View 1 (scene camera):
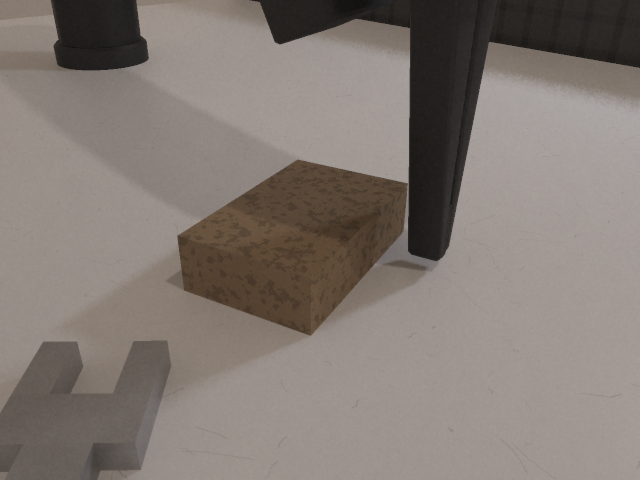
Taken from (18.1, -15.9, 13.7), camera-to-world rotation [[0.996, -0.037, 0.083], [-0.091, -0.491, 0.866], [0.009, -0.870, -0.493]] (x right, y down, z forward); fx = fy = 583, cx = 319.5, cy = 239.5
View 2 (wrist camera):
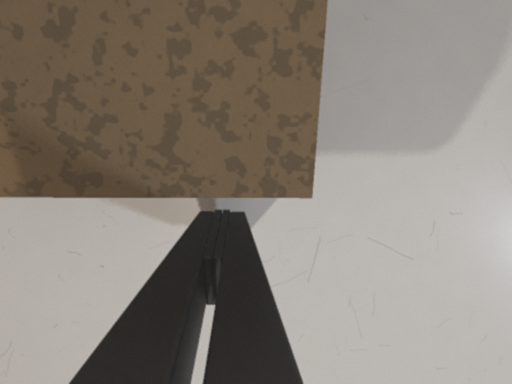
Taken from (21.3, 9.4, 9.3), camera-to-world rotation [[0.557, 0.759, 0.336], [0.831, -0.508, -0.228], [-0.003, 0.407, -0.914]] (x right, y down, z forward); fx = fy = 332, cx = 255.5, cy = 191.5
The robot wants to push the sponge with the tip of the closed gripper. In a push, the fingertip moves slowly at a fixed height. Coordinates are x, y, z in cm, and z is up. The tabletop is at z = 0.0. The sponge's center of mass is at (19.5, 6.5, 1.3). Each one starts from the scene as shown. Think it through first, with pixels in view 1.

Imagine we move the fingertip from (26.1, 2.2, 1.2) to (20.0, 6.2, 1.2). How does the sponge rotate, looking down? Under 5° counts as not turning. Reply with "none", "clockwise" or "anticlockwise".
Center of mass: (303, 233)
Path: (480, 283) to (315, 238)
Looking along the push, its line passes 0.1 cm right of the center of mass.
That leaves almost no lever to turn it.
Answer: none

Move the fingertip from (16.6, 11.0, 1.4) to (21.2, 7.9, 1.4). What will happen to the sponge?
Center of mass: (303, 233)
Path: (239, 189) to (338, 214)
Looking along the push, its line passes 2.1 cm left of the center of mass.
Pushing on the left turns it clockwise.
Answer: It slides, and turns clockwise by about 30° (seen from above).

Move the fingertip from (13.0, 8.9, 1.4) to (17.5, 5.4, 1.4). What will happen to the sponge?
Center of mass: (303, 233)
Path: (159, 211) to (256, 245)
Looking along the push, its line passes 2.1 cm right of the center of mass.
Pushing on the right turns it counterclockwise.
Answer: It slides, and turns counterclockwise by about 20° (seen from above).

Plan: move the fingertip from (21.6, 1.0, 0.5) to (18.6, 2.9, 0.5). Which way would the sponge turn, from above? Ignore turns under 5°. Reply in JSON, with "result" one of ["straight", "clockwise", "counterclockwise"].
Center of mass: (303, 233)
Path: (369, 321) to (286, 296)
Looking along the push, its line passes 3.6 cm left of the center of mass.
Pushing on the left turns it clockwise.
Answer: {"result": "clockwise"}
